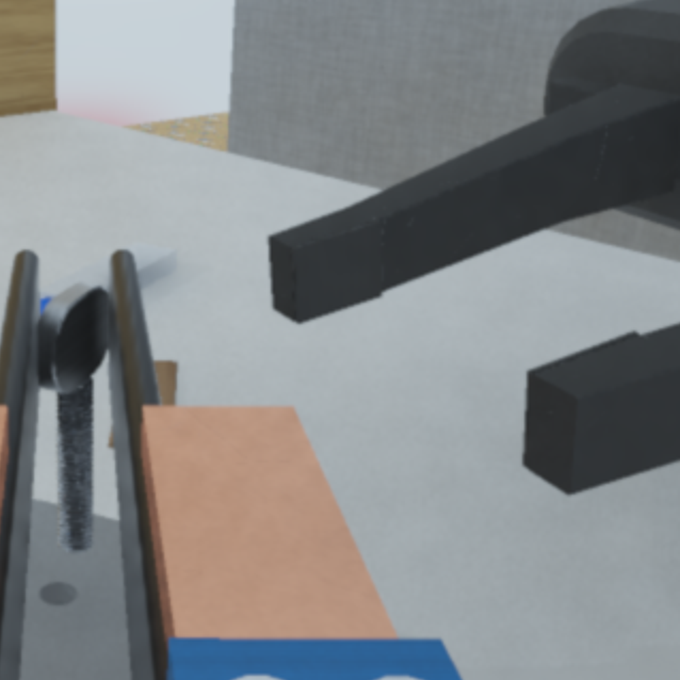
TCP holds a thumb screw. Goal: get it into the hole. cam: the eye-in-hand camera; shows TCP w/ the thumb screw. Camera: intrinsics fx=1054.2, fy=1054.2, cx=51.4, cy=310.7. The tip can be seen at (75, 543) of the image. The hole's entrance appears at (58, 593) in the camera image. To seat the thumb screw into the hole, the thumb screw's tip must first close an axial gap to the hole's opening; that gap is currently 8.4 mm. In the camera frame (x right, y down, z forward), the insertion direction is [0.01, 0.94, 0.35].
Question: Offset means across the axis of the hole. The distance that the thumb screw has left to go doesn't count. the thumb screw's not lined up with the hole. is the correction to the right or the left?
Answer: to the left
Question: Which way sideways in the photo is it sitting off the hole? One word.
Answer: right
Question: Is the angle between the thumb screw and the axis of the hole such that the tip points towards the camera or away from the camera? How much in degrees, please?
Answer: 0 degrees
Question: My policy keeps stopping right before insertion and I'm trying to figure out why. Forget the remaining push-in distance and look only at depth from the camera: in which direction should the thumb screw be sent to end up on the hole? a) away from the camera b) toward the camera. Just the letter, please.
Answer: b
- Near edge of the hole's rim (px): (58, 605)
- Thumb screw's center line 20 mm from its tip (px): (75, 435)
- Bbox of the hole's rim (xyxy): [39, 582, 77, 605]
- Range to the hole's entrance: 18.1 cm
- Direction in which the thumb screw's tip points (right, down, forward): [0.01, 0.94, 0.35]
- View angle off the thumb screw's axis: 57 degrees
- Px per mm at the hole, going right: 6.0
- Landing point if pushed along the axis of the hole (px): (75, 586)
